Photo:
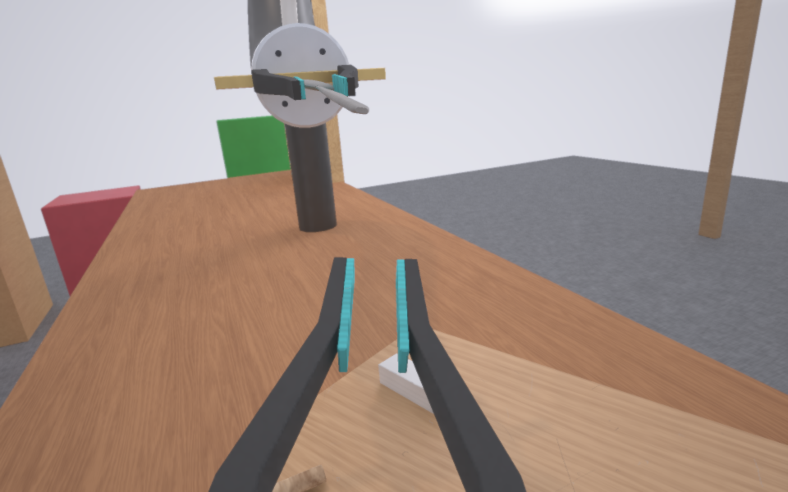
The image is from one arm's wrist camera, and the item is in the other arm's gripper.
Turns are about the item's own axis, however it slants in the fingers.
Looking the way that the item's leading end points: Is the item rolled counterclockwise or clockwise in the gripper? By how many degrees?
counterclockwise, 12°

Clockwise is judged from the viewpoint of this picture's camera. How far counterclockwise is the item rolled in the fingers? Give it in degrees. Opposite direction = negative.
-12

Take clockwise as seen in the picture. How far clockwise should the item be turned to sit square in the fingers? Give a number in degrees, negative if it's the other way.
-12
